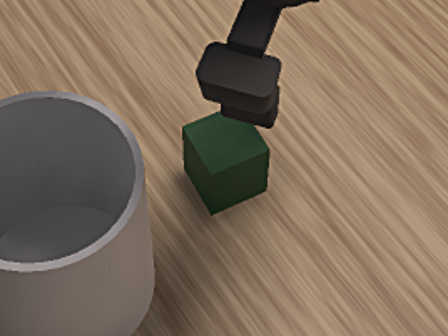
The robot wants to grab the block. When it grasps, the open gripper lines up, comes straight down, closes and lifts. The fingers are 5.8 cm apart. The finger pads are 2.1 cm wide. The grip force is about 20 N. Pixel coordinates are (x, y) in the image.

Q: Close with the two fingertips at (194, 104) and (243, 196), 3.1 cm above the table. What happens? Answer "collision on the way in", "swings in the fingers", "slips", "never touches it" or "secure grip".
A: secure grip
